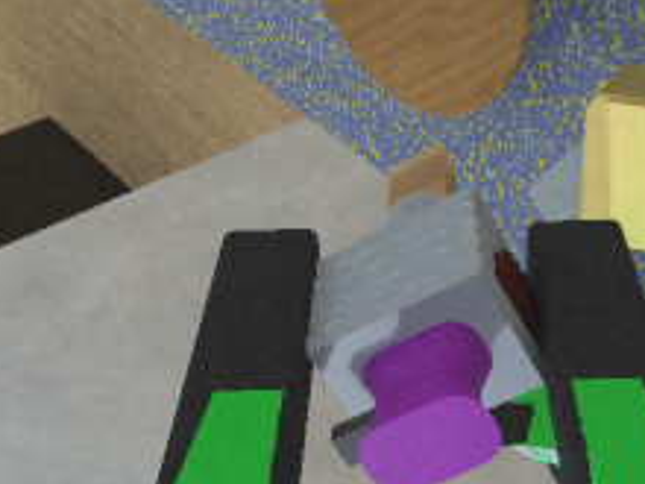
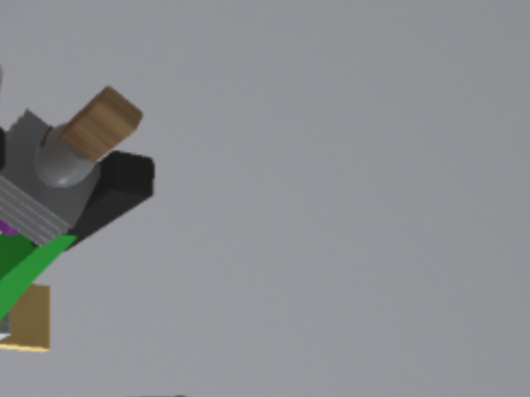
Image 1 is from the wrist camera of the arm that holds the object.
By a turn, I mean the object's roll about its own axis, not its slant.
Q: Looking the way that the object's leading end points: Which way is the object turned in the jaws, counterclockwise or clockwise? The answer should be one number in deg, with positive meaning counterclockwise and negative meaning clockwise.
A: 27

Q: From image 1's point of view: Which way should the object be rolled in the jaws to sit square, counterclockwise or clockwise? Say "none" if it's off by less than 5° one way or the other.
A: clockwise

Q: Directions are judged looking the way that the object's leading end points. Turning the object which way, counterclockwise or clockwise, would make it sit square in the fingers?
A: clockwise
